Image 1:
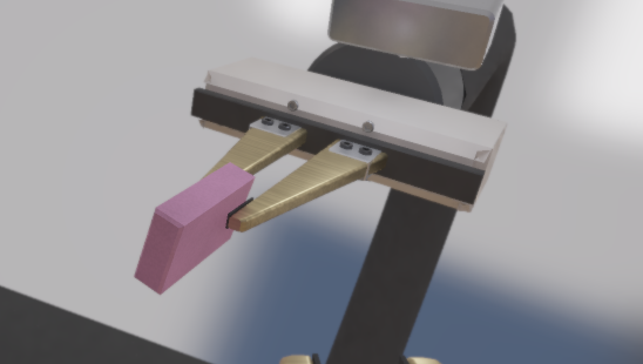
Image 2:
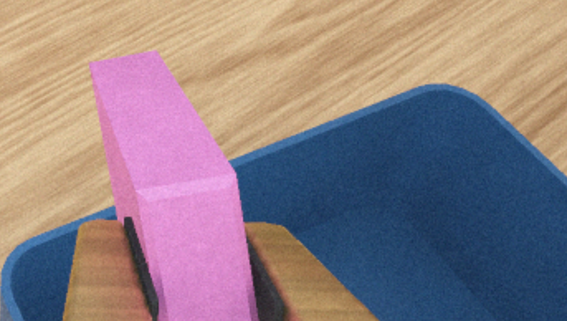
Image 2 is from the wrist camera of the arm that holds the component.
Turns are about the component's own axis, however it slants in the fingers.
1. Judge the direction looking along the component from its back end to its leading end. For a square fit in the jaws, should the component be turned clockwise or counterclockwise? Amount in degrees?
Clockwise, 12°
